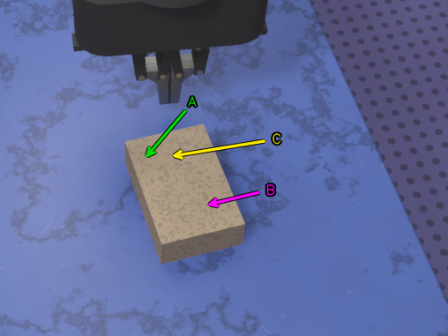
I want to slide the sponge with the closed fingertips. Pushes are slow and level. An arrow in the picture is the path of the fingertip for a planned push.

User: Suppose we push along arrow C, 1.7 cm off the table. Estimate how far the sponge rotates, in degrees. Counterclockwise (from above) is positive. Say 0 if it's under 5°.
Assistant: 33
